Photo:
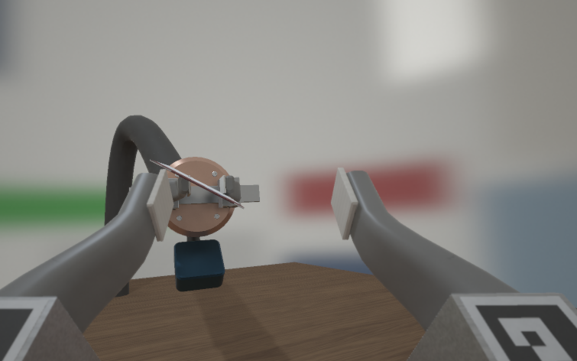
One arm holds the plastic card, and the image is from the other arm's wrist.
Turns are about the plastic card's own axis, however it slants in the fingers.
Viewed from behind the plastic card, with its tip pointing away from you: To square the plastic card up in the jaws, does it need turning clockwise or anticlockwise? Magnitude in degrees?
clockwise, 28°
